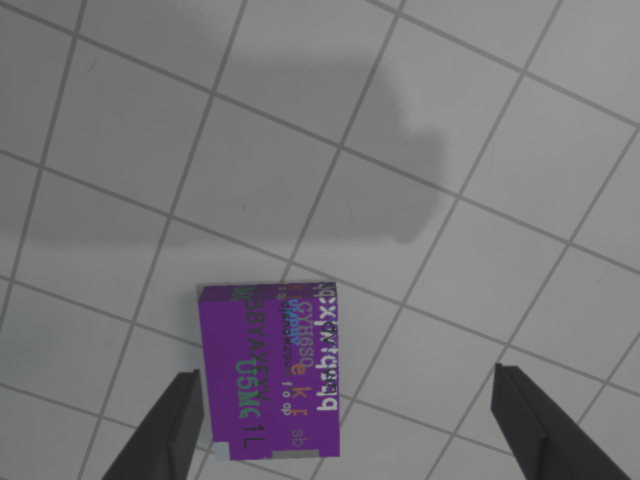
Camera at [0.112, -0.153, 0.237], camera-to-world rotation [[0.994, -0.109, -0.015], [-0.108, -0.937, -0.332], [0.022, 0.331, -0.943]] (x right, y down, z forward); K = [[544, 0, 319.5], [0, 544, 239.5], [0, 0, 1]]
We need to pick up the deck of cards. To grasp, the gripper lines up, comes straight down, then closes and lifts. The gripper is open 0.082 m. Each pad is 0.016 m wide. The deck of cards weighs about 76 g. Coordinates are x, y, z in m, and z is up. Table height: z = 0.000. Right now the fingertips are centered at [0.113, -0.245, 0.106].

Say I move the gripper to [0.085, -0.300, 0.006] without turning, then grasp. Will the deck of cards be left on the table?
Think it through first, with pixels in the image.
Open fingertips: [203, 371] and [370, 367]
Their height above the table: 0.006 m
Way in: clear.
The fingers overlap it by 0.012 m from their tips.
Width at the pads: 0.062 m
Once gripped, the pads press on it head-on.
Weight: about 76 g
Center of mass: [274, 373], 0.000 m horizontally from the middle of where it's gripped
The pads can hold that.
Answer: No

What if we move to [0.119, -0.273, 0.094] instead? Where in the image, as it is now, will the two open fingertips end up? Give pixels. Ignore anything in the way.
[244, 441] and [499, 435]
